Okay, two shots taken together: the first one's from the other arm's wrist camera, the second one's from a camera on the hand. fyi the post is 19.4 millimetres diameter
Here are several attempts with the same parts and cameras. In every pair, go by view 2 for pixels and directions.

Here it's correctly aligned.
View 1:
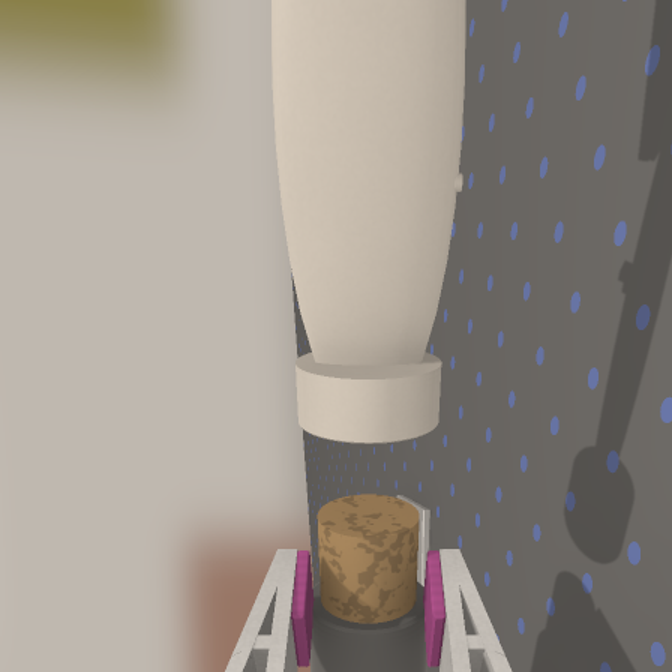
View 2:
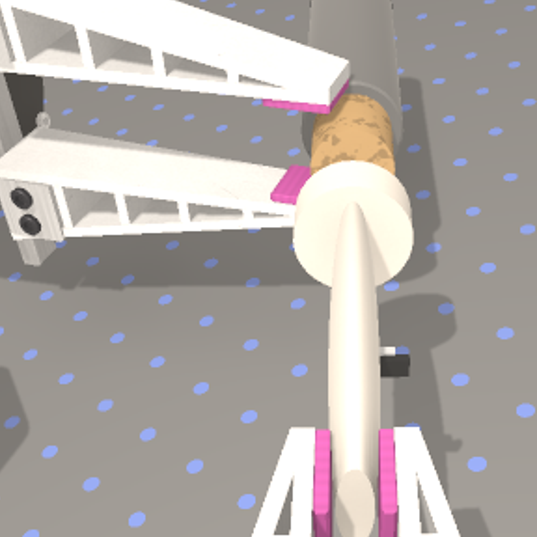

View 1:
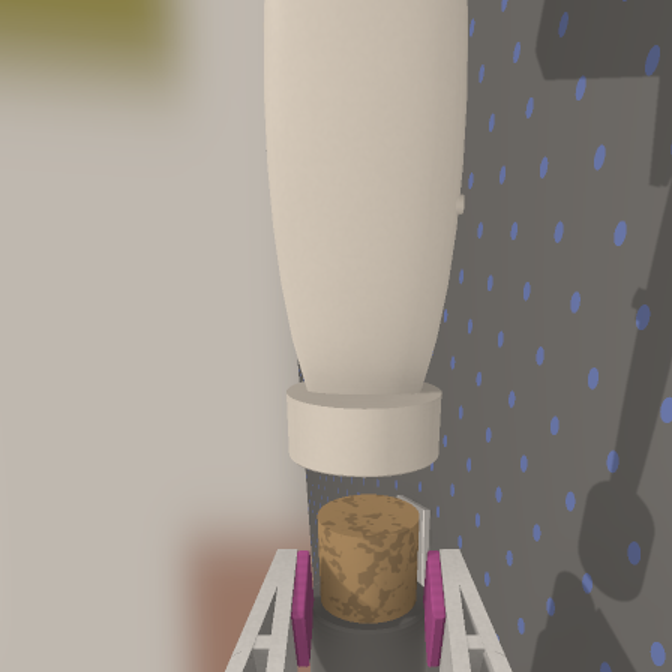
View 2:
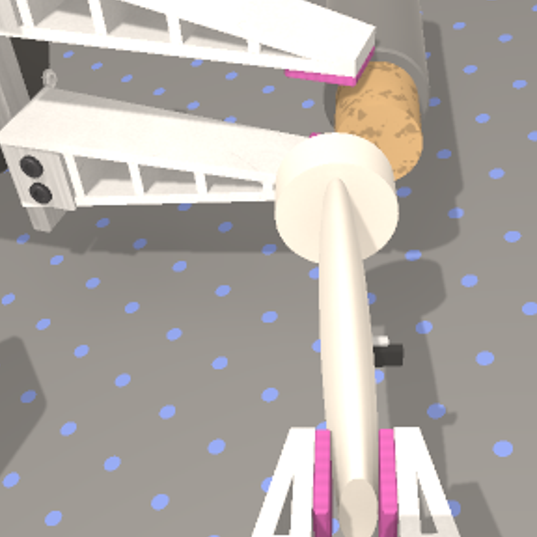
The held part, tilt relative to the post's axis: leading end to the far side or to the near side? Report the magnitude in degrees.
0°
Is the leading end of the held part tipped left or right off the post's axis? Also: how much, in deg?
left, 3°
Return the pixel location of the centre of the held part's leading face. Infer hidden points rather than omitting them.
(334, 185)
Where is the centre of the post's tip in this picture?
(378, 145)
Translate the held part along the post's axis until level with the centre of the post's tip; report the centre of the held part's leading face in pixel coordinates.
(335, 143)
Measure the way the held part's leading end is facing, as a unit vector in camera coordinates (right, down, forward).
[-0.05, -0.79, 0.61]
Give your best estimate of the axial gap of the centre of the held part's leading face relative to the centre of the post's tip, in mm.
15.7 mm

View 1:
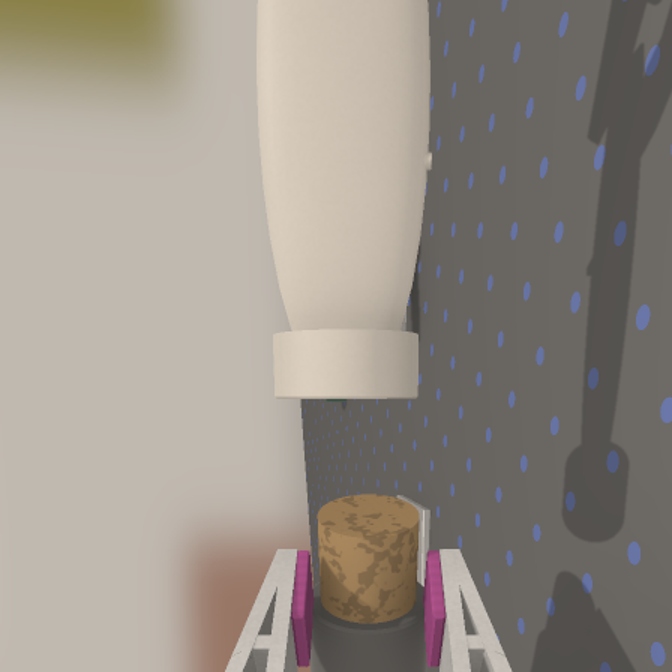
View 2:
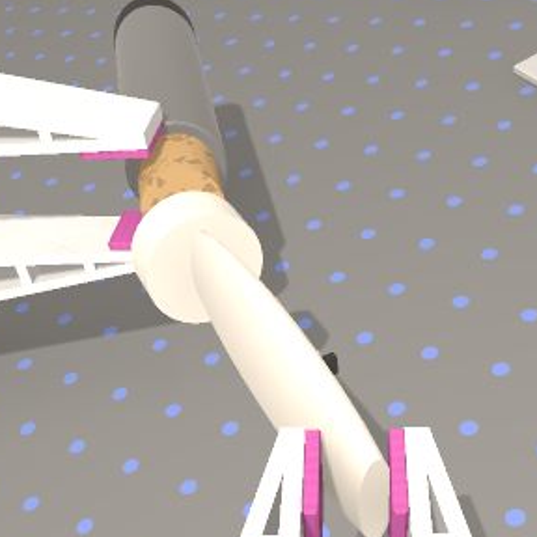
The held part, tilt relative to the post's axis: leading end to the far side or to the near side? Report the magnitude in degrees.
far side, 1°
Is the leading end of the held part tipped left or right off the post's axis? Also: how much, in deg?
left, 15°
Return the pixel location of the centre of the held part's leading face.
(188, 246)
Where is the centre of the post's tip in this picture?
(183, 208)
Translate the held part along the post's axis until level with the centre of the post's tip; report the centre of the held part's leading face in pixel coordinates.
(179, 193)
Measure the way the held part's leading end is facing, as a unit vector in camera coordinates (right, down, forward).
[-0.46, -0.62, 0.64]
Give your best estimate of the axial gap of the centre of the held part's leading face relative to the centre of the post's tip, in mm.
22.4 mm

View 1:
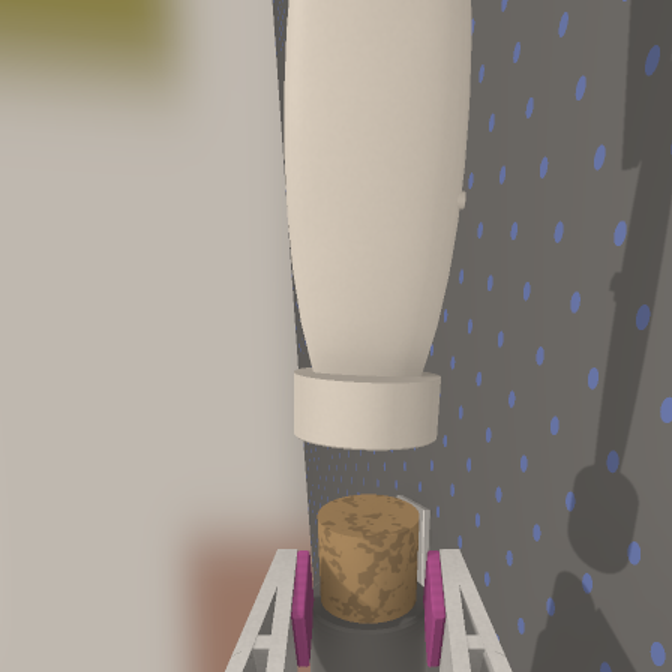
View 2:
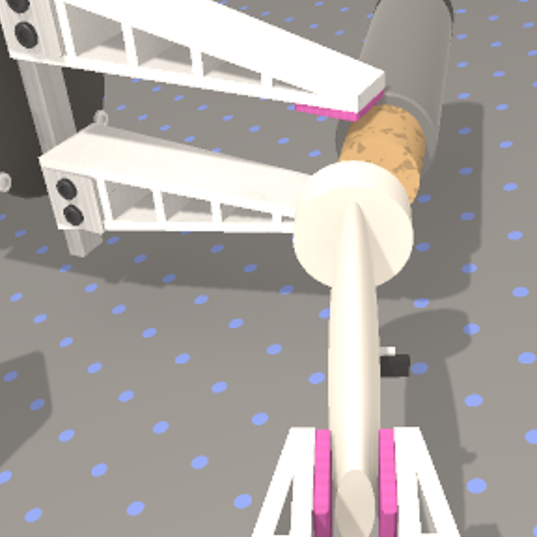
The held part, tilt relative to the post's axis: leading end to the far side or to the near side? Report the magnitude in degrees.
0°
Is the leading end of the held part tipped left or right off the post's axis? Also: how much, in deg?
left, 8°
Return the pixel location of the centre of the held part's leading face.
(352, 213)
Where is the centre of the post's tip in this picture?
(377, 179)
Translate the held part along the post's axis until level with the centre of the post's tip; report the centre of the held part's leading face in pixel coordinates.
(362, 176)
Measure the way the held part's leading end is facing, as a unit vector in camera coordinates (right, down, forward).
[0.00, -0.73, 0.69]
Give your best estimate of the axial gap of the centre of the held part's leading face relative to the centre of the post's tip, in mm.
16.8 mm
